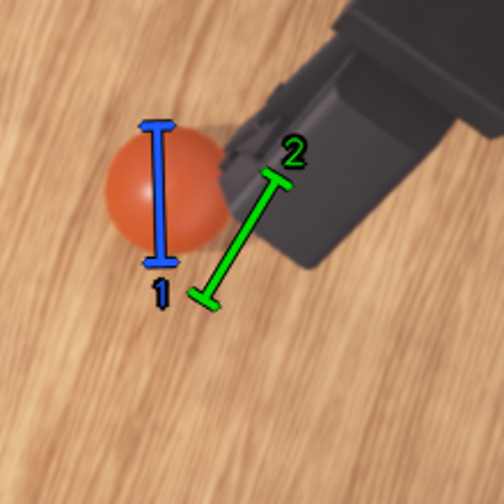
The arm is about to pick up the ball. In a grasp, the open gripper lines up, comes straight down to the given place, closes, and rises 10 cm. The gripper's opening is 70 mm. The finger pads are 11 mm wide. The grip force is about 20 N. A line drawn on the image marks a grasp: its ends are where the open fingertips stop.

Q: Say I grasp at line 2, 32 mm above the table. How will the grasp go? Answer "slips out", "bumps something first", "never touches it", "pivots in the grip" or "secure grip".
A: never touches it
